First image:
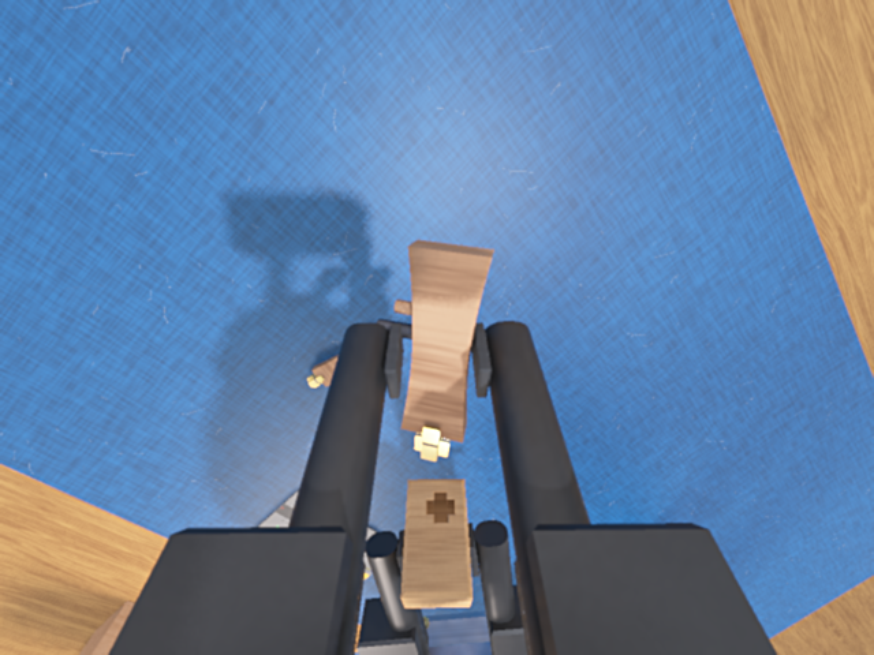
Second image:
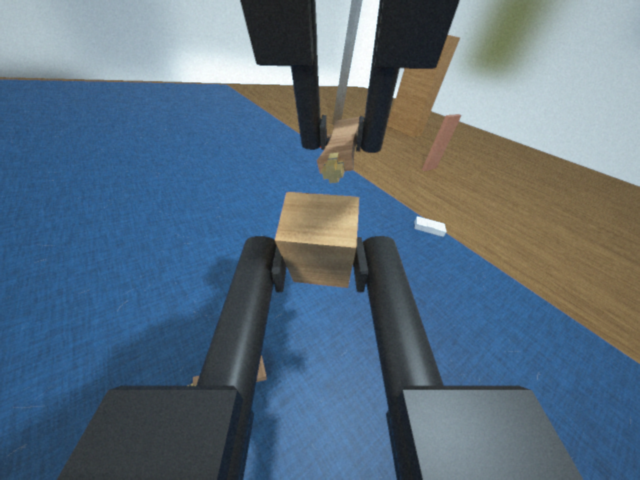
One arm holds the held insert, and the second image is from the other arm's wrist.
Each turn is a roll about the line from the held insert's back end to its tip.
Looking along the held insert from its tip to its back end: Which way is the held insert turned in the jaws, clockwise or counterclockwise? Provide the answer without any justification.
Counterclockwise

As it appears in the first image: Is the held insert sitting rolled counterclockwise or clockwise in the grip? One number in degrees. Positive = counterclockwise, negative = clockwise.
-13

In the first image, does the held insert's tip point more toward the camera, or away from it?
Away

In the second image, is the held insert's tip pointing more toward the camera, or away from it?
Toward
